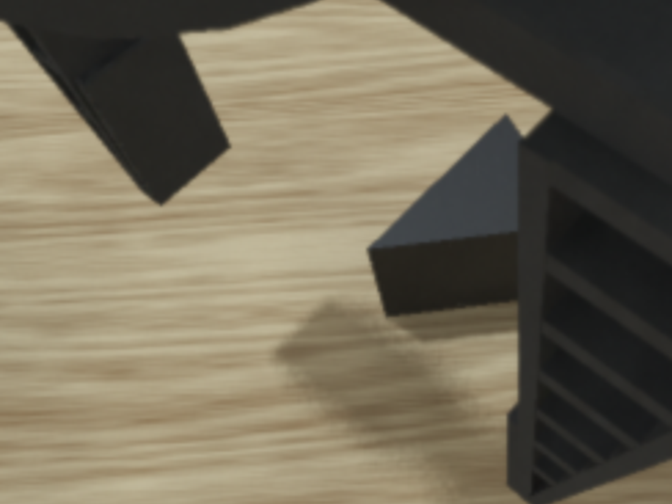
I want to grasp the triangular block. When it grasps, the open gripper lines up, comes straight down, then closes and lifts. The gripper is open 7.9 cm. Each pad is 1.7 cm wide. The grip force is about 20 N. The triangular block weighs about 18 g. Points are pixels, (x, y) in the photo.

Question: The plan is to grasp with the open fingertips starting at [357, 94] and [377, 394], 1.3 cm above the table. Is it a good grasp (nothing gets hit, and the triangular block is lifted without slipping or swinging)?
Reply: Yes.
